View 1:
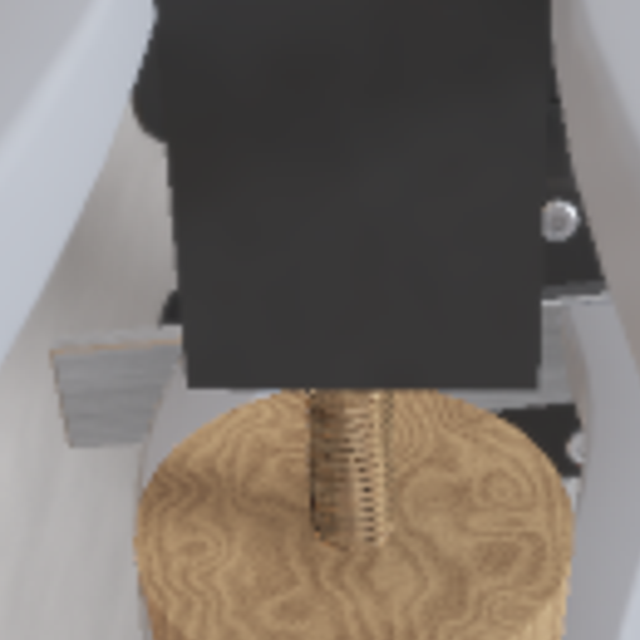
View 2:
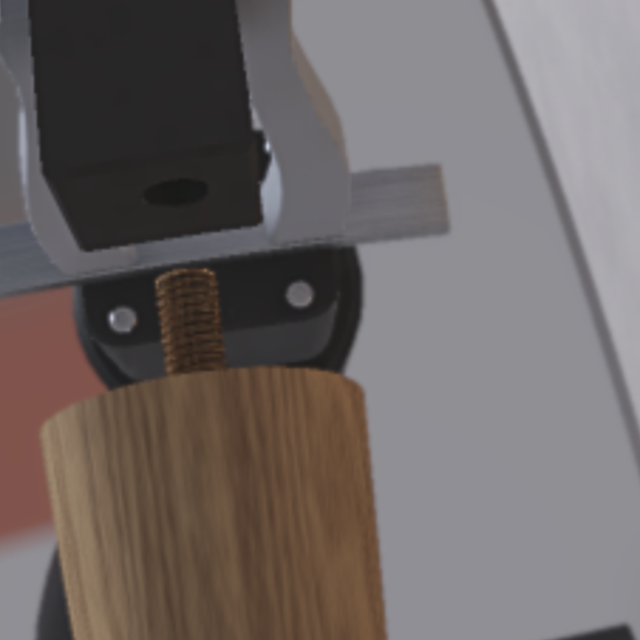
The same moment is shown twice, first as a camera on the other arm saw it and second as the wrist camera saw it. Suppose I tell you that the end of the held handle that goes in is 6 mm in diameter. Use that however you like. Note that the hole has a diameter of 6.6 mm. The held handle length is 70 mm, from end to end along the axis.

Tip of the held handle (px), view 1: (347, 373)
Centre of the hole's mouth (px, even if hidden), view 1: (341, 270)
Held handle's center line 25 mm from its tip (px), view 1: (358, 629)
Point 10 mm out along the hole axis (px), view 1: (346, 390)
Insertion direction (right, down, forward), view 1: [0.00, -0.90, -0.43]
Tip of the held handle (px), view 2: (185, 278)
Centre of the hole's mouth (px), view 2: (176, 194)
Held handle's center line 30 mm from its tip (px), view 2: (225, 584)
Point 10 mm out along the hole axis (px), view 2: (187, 285)
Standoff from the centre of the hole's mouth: 10 mm
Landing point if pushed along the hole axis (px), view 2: (173, 188)
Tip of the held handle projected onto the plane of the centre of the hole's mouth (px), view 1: (343, 255)

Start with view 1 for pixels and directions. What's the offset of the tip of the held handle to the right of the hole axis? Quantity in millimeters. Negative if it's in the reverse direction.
0

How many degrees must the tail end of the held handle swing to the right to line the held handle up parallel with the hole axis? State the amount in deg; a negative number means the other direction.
0

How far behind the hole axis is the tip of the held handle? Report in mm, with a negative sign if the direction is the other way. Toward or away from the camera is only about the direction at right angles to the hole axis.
1

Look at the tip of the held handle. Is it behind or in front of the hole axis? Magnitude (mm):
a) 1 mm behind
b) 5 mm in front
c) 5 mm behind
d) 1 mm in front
a

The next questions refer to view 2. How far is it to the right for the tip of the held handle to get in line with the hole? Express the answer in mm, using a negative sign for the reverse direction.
0
